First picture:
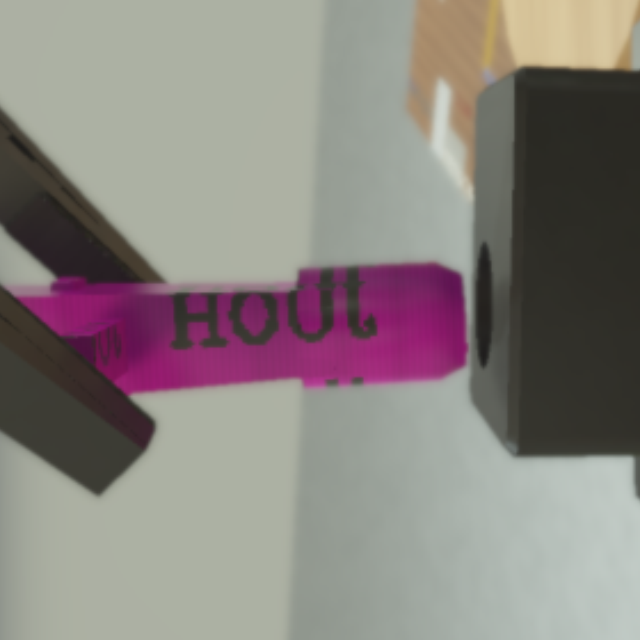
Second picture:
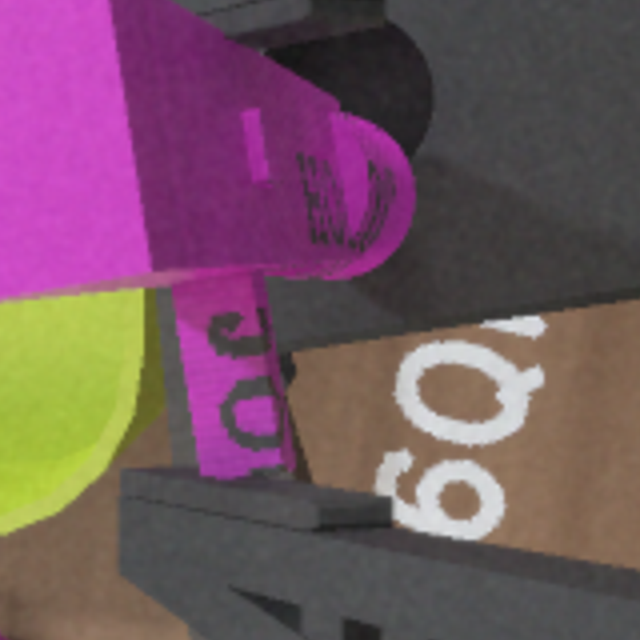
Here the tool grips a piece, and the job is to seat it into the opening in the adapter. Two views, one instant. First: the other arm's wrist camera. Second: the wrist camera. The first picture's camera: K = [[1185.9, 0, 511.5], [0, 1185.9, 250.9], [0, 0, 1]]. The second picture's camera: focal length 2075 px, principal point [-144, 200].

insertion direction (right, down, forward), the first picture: [0.99, 0.02, 0.16]
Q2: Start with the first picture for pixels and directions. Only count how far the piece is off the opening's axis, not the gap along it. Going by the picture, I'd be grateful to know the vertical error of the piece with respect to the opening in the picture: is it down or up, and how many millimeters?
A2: Down, 1 mm
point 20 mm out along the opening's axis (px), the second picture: [277, 81]
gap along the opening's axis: 3 mm
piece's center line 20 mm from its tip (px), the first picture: [236, 331]
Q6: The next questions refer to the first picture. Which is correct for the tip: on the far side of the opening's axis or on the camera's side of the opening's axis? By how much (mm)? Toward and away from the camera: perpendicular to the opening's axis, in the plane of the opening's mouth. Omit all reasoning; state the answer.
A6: 7 mm to the camera's side
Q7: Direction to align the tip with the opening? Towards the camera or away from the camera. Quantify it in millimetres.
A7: 7 mm away
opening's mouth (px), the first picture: [483, 304]
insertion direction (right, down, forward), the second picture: [0.40, 0.01, 0.92]
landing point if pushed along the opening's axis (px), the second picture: [348, 198]
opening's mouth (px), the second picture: [340, 99]
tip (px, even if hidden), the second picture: [341, 198]
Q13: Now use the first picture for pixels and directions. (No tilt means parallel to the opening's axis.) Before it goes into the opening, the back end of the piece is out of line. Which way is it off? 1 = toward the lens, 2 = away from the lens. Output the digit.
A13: 2
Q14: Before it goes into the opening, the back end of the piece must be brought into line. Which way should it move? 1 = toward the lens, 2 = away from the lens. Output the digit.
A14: 1
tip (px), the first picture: [464, 319]
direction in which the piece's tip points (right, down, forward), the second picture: [0.46, 0.05, 0.88]
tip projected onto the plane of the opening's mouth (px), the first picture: [493, 319]
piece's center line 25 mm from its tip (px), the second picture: [225, 176]
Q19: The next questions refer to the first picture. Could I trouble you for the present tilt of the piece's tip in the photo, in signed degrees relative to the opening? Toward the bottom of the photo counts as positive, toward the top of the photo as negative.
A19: -3.3°
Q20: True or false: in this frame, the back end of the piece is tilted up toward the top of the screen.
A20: False
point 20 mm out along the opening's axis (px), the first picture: [269, 303]
